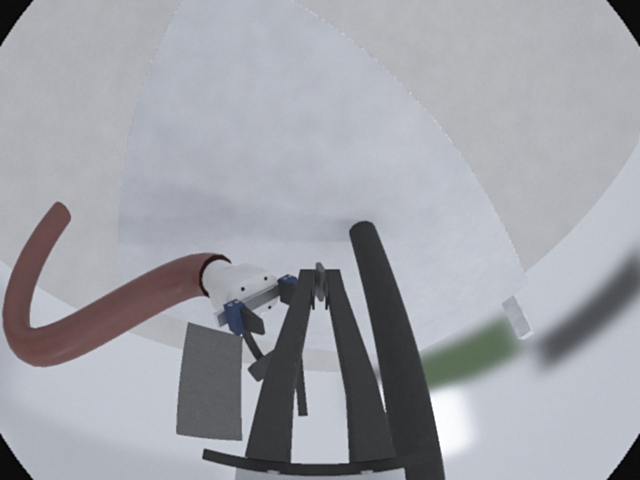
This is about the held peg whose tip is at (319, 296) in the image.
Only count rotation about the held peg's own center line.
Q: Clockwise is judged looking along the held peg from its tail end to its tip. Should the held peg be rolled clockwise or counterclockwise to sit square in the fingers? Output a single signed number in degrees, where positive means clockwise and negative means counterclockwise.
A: +23

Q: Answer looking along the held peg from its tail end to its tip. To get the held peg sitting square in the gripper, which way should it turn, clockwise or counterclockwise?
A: Clockwise

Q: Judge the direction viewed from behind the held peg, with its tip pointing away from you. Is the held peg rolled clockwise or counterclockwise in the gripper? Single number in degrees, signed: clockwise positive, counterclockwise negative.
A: -23

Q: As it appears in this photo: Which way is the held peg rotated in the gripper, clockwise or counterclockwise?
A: Counterclockwise
